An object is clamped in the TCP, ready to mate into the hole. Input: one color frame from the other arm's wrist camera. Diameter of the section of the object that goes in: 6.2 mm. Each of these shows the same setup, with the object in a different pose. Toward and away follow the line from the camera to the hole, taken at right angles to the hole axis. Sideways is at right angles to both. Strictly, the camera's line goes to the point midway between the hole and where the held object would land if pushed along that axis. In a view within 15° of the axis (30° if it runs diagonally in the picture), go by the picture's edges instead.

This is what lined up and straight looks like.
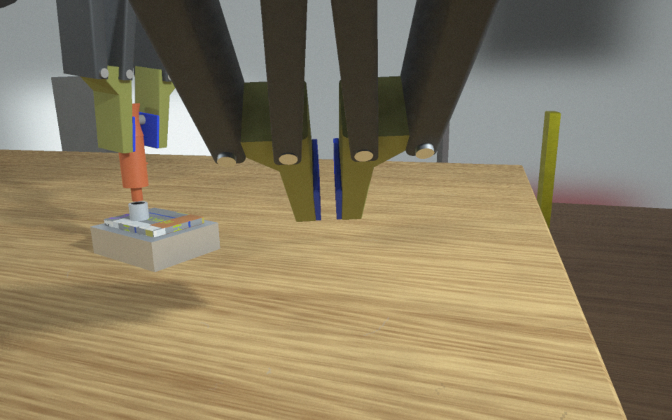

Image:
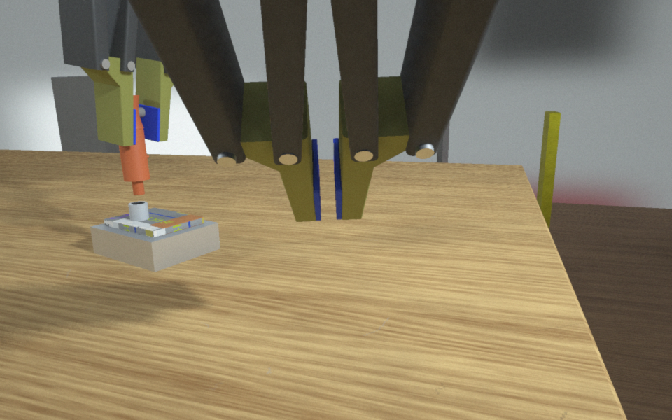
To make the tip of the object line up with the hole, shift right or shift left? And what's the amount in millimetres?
Left, 1.3 mm
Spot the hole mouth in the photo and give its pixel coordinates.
(137, 203)
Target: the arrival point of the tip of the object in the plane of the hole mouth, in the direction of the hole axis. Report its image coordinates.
(140, 204)
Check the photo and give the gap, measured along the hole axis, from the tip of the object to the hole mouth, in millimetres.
5.9 mm

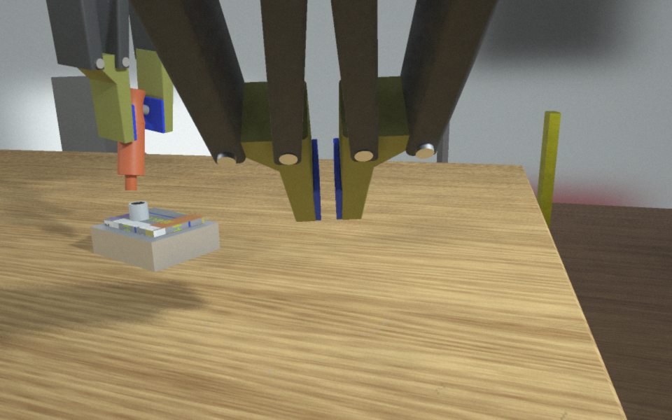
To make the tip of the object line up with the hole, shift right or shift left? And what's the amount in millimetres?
Right, 2.9 mm
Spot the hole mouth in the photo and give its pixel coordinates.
(137, 203)
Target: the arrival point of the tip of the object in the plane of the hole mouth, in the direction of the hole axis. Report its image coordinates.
(132, 207)
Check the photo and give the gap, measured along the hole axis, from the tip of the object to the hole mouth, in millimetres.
9.8 mm

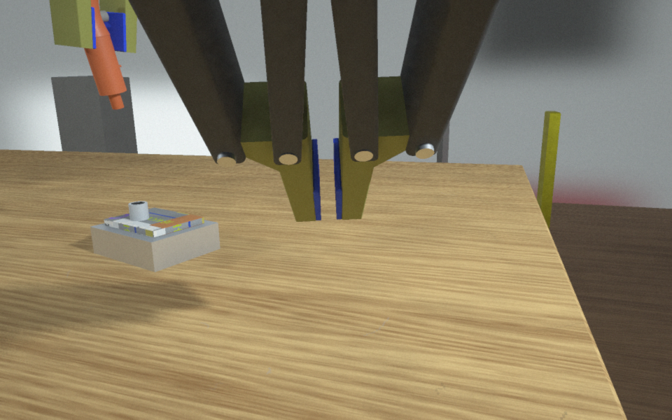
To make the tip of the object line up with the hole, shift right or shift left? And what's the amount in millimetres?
Right, 4.2 mm
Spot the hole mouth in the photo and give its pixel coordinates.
(137, 203)
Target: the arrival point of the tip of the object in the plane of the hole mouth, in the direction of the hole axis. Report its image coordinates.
(130, 204)
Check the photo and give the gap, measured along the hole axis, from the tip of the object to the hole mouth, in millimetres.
55.0 mm

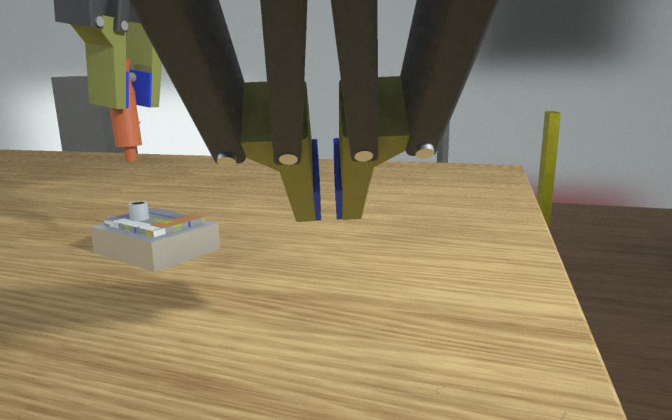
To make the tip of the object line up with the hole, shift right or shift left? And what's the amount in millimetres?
Right, 0.8 mm
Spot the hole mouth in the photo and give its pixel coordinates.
(137, 203)
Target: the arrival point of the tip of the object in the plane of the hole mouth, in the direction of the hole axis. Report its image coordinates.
(136, 203)
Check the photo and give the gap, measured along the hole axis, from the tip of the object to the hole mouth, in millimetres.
25.3 mm

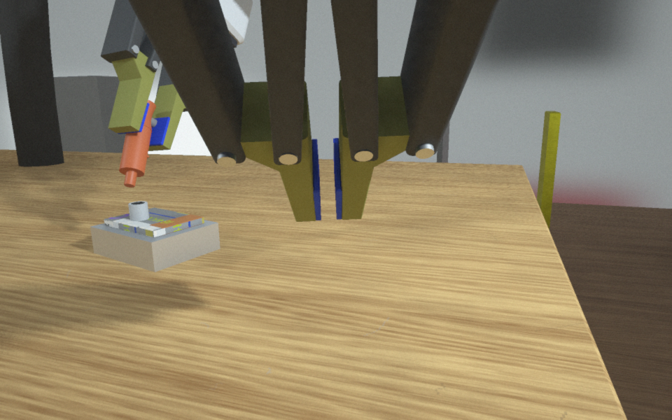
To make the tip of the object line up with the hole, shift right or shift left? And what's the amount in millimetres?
Right, 3.5 mm
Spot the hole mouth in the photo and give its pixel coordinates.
(137, 203)
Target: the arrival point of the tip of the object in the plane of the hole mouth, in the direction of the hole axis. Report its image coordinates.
(131, 202)
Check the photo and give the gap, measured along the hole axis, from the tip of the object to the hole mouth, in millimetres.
10.1 mm

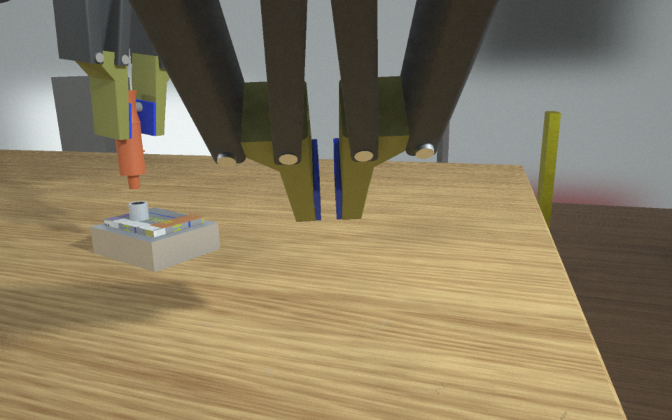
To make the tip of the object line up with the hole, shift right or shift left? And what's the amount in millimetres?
Right, 0.8 mm
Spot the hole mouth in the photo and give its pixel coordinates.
(137, 203)
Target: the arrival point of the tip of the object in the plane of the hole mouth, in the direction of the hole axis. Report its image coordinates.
(136, 202)
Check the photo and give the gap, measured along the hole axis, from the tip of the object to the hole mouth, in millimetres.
8.8 mm
